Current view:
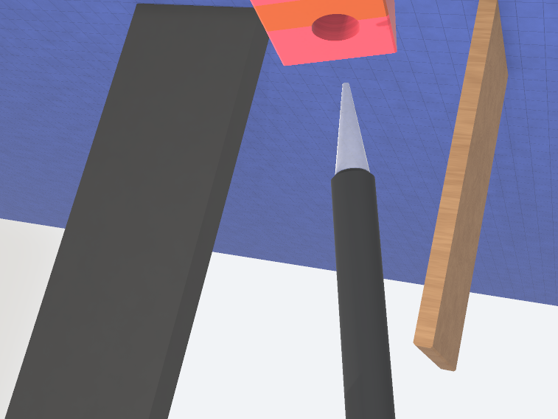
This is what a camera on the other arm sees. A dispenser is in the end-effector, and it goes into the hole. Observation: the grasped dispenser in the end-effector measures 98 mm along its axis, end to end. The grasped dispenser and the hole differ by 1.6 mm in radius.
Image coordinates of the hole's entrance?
(335, 27)

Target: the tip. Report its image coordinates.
(345, 84)

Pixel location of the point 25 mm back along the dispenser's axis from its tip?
(354, 203)

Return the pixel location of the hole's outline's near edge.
(335, 13)

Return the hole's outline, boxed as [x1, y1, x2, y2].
[311, 14, 360, 40]

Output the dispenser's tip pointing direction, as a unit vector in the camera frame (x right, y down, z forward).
[-0.06, -0.93, 0.35]

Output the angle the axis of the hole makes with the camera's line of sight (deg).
58.0

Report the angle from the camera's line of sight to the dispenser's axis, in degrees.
59.1

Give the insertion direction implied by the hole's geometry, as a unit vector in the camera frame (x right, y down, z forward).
[-0.02, -0.95, 0.30]

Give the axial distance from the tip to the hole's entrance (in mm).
11.9

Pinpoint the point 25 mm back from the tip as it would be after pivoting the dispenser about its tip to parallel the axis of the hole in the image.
(349, 205)

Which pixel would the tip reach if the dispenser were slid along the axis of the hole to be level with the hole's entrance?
(344, 30)

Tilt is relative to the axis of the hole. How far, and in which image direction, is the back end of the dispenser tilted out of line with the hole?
2.3° to the right

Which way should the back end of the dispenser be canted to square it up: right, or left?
It should be canted left.

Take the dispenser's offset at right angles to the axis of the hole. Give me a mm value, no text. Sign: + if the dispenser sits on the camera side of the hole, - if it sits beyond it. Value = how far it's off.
-1.1

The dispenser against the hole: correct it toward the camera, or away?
toward the camera

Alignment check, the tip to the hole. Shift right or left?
left

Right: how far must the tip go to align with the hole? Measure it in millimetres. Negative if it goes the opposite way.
-1.7

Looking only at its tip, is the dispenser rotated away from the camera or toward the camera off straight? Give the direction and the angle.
Away from the camera, 3.0°

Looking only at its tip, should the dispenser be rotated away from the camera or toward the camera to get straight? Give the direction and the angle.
Toward the camera, 3.0°

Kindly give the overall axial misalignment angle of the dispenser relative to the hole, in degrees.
3.7

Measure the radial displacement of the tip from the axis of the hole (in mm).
2.0
